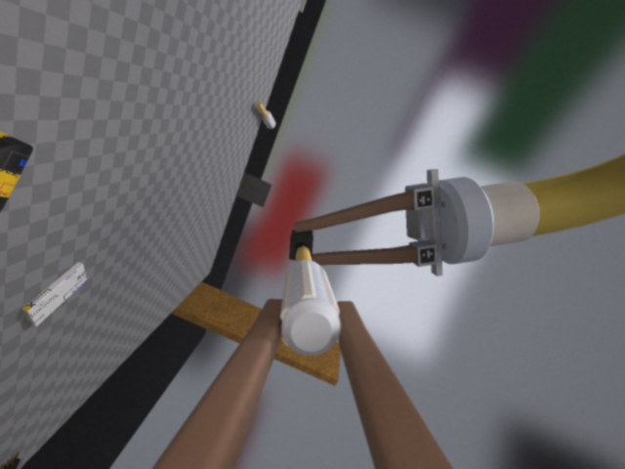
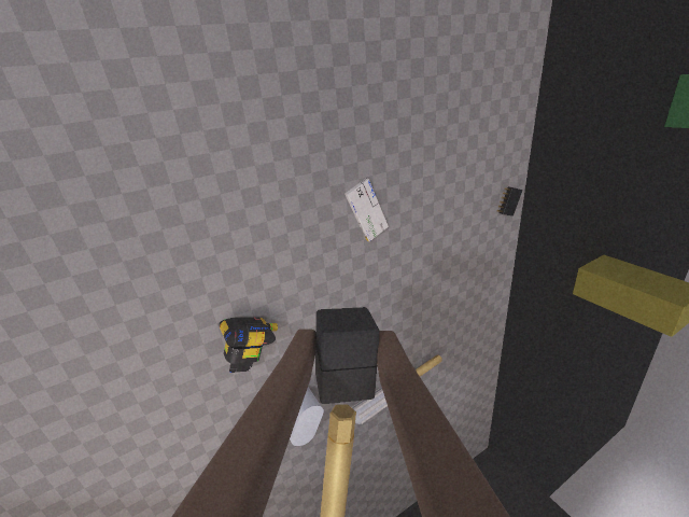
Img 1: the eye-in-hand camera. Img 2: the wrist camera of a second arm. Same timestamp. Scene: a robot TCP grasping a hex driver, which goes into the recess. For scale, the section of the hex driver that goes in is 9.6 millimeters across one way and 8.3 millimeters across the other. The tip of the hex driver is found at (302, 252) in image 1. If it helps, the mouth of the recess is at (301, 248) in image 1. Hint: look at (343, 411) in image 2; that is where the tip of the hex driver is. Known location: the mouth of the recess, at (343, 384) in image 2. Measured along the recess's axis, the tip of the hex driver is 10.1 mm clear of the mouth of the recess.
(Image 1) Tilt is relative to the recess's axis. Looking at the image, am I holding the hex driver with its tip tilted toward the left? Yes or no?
Yes
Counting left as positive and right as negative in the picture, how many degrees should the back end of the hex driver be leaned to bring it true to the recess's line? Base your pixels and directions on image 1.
3°
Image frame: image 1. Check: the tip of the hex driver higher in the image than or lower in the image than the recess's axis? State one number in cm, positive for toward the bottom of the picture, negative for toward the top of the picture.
0.0
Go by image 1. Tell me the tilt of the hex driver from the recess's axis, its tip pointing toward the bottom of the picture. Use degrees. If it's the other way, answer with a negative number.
4
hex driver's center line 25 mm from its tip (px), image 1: (303, 259)
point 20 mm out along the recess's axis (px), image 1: (300, 255)
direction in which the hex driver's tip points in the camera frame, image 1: [-0.05, -0.14, 0.99]
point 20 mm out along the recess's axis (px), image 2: (342, 429)
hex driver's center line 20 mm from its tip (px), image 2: (338, 456)
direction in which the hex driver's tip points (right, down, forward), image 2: [0.09, -0.96, -0.27]
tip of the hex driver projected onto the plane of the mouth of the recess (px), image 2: (344, 387)
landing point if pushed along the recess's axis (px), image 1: (303, 248)
